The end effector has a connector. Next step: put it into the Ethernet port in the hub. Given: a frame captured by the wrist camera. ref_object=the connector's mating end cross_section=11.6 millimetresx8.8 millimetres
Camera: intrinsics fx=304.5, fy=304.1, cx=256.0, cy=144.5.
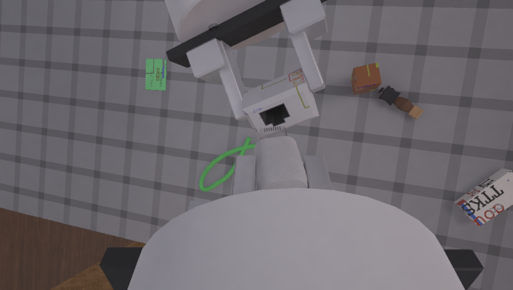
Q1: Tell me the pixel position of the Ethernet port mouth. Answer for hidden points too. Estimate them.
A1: (274, 114)

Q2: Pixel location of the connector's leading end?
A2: (272, 133)

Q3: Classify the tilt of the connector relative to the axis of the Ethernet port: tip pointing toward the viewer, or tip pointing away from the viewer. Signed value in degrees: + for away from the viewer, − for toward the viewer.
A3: +8

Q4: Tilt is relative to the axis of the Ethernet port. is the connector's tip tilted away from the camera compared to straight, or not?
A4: yes

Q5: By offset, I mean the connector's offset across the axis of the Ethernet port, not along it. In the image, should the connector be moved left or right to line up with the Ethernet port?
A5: Right

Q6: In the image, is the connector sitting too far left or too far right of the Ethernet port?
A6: Left

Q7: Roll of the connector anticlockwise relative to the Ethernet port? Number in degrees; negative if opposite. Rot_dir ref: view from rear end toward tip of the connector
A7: -18

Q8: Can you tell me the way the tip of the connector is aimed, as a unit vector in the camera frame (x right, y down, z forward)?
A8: [-0.04, -0.48, 0.88]

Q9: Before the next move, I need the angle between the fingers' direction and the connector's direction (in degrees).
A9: 9°

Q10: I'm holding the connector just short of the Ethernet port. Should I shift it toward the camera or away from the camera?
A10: I should shift it toward the camera.

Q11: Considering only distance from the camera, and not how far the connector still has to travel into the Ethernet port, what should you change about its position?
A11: Move it closer to the camera

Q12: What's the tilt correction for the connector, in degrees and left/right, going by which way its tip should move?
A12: 4° right

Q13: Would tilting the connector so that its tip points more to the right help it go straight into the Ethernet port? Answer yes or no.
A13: yes

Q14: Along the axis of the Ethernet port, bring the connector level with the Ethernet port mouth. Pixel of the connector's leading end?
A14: (272, 121)
